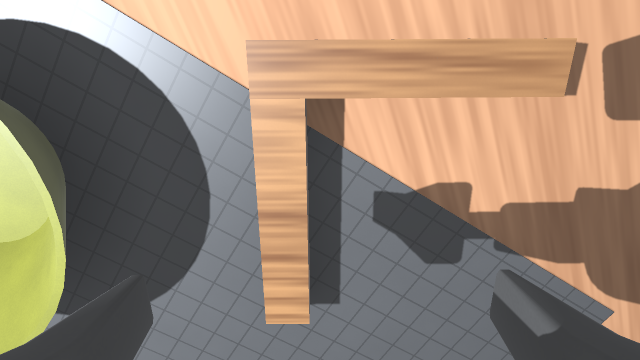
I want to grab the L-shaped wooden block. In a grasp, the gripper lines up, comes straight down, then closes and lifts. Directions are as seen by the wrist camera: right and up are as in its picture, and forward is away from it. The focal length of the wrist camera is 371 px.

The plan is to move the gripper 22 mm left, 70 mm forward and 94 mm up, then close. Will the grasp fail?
Yes
